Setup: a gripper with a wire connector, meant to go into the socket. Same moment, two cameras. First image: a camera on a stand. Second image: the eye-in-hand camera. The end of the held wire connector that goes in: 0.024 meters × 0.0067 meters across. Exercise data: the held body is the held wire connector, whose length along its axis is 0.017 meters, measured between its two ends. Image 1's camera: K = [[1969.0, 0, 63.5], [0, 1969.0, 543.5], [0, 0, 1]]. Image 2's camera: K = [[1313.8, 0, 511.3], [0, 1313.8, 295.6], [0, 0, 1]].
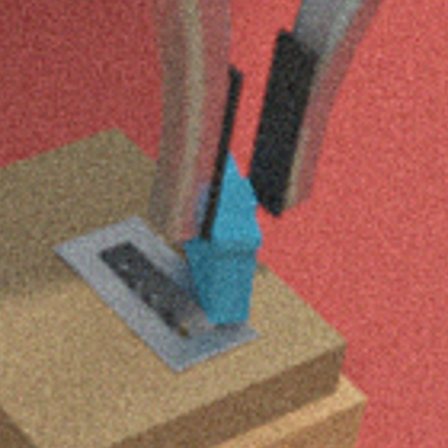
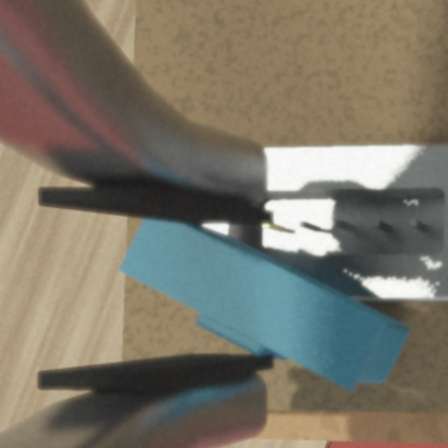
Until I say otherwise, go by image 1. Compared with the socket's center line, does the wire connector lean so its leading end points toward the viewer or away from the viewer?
Toward
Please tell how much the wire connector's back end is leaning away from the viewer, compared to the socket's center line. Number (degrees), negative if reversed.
3
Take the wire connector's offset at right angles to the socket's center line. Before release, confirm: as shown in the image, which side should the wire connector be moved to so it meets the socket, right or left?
Left
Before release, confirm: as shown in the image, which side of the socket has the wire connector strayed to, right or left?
Right
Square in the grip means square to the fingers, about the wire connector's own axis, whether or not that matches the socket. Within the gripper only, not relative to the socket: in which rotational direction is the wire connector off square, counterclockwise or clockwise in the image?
Clockwise
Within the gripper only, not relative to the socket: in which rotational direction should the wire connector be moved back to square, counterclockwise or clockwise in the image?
Counterclockwise
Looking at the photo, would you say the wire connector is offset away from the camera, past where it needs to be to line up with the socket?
Yes
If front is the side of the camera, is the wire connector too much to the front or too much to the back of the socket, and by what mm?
Too much to the back, 4 mm.
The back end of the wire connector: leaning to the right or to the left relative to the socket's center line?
Left
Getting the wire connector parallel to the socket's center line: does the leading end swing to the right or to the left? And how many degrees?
Left, 2 degrees
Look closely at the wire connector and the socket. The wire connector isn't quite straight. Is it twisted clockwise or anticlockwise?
clockwise
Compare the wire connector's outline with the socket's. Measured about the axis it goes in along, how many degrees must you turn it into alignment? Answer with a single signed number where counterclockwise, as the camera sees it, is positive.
+26 degrees
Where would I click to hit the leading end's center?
x=213, y=277
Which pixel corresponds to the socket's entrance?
x=155, y=288
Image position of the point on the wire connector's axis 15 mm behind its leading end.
x=221, y=200
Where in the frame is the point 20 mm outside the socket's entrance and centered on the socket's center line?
x=168, y=189
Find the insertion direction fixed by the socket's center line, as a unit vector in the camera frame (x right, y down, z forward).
[-0.07, 0.67, 0.74]
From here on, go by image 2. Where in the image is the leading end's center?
x=300, y=306
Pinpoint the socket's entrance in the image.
x=334, y=221
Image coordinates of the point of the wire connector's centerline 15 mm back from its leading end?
x=255, y=296
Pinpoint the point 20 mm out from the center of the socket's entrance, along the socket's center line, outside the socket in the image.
x=264, y=193
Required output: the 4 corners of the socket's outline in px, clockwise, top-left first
x=228, y=190, x=445, y=187, x=443, y=254, x=226, y=254
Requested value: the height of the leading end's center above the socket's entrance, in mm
1 mm
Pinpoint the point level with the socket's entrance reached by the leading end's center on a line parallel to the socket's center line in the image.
x=303, y=307
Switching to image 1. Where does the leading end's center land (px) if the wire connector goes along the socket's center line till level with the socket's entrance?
x=213, y=281
